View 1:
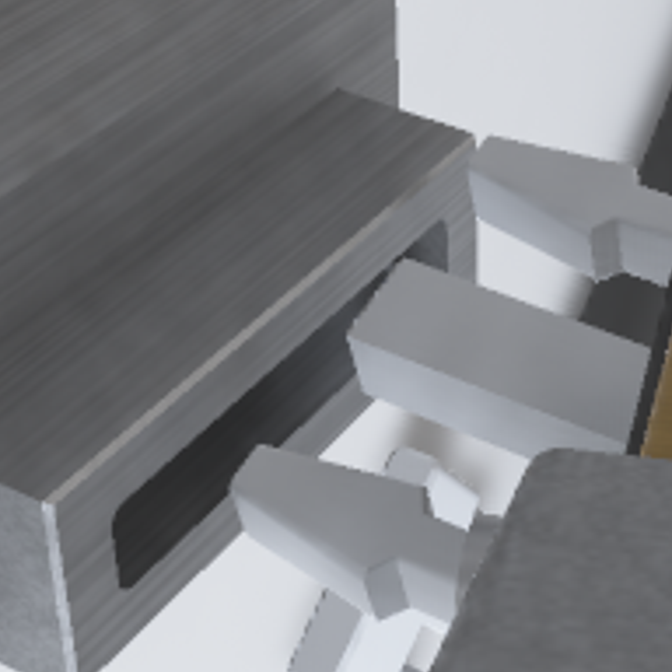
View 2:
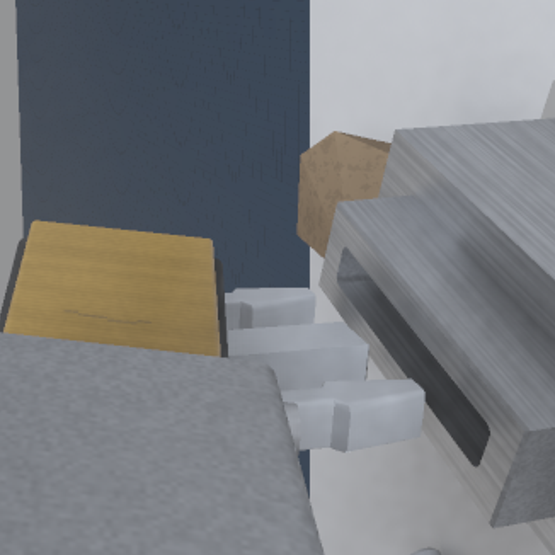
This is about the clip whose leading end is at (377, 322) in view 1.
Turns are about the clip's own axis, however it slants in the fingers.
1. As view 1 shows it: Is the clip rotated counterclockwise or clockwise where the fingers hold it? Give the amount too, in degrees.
Counterclockwise, 16°
